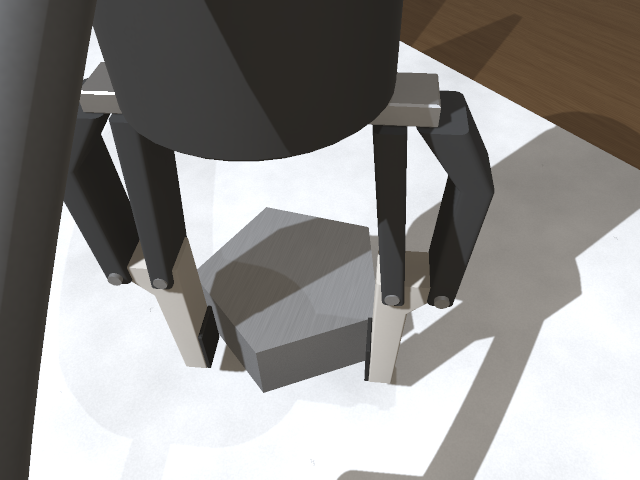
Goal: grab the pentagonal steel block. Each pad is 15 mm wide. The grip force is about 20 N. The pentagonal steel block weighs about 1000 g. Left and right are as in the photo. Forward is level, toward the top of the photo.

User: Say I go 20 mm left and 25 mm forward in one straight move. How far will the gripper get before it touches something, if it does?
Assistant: About 6 mm
